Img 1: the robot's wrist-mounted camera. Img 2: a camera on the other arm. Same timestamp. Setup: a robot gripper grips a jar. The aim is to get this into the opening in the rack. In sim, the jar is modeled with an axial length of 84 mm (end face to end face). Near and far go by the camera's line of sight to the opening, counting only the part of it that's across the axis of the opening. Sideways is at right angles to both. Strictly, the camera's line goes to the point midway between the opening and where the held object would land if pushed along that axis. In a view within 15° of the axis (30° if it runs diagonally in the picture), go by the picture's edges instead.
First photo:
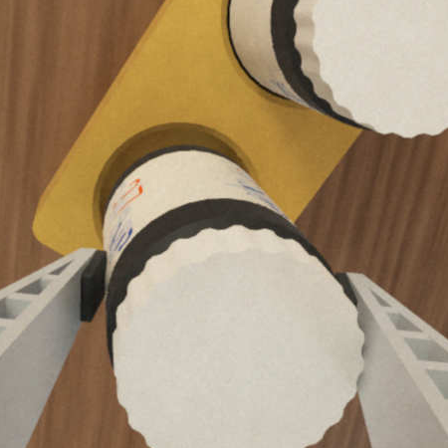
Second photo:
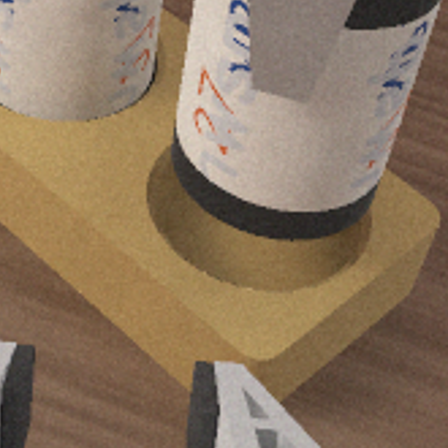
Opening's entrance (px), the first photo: x=178, y=208
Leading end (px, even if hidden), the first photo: x=183, y=222
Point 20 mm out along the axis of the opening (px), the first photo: x=187, y=228
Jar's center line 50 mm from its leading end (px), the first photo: x=210, y=289
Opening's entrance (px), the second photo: x=260, y=202
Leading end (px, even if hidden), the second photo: x=273, y=168
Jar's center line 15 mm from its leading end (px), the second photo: x=286, y=118
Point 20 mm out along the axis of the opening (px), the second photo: x=276, y=138
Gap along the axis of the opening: 11.3 mm
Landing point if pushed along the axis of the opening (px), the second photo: x=264, y=203
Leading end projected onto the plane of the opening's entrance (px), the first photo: x=178, y=211
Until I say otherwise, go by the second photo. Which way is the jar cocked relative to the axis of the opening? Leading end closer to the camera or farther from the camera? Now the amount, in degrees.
0°
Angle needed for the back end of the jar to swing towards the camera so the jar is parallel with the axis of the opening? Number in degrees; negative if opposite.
0
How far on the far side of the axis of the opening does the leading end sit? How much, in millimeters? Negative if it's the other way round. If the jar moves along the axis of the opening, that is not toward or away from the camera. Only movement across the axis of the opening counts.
0.0
